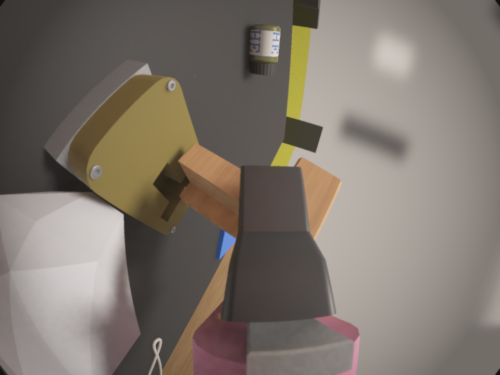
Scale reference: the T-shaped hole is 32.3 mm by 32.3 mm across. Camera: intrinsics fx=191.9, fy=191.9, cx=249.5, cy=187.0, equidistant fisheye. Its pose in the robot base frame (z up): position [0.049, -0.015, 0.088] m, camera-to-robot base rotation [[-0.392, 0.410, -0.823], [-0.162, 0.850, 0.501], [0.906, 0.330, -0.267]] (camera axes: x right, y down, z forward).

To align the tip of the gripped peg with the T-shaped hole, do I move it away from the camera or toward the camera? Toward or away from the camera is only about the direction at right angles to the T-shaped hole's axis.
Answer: toward
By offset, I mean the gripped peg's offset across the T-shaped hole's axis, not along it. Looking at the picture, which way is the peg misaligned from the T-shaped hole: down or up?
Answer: Up
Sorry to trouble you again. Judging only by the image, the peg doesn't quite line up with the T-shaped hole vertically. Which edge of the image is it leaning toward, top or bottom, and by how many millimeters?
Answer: Top, 14.7 mm
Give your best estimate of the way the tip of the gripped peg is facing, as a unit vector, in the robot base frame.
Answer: [-0.06, -0.18, -0.98]
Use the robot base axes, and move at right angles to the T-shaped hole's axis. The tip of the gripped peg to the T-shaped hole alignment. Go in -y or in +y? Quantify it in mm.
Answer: +y, 9.3 mm
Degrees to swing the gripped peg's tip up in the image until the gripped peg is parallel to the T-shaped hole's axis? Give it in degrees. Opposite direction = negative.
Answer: -9
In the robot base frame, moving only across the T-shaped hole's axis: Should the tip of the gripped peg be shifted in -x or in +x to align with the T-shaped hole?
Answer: +x
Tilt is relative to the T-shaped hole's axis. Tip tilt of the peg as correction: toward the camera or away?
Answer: As correction, the tip should be tilted 2° toward the camera.
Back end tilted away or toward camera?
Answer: toward
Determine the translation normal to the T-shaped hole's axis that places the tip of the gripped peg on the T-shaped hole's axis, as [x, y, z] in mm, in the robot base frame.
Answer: [11.9, 9.3, -0.1]
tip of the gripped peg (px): (193, 167)
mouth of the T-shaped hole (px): (171, 187)
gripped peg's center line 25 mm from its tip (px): (229, 191)
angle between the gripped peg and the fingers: 57°
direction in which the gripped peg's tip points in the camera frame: [-0.83, -0.51, 0.22]
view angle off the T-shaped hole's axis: 59°
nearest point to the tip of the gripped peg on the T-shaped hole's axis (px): (178, 191)
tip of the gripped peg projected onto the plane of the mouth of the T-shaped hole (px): (185, 164)
